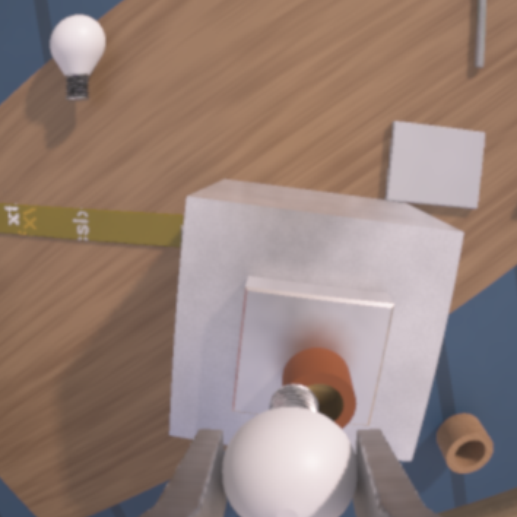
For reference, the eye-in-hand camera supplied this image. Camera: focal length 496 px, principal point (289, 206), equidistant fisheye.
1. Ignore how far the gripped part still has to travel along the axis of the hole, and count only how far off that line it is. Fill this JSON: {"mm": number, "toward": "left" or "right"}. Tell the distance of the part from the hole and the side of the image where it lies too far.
{"mm": 6.4, "toward": "left"}

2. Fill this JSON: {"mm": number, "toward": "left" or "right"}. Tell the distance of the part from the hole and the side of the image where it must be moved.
{"mm": 6.4, "toward": "right"}

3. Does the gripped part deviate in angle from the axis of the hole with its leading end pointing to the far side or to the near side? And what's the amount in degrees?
Near side, 1.3°

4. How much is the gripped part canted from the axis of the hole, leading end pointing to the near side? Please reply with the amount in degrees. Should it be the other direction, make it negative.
1.3

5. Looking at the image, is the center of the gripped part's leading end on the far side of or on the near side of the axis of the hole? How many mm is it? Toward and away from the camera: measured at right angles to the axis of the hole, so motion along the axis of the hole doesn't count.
Near side, 5.4 mm

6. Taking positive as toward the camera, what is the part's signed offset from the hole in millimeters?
+5.4 mm

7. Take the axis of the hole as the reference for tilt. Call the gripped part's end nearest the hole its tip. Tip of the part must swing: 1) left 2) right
1

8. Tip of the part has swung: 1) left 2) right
2
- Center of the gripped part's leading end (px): (293, 403)
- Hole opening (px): (318, 405)
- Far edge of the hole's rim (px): (319, 426)
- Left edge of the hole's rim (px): (293, 407)
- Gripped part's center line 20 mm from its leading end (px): (291, 450)
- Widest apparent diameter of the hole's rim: 50 px
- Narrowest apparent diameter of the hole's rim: 42 px
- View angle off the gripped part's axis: 30.9°
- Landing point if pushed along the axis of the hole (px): (293, 389)
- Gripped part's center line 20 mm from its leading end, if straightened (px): (293, 448)
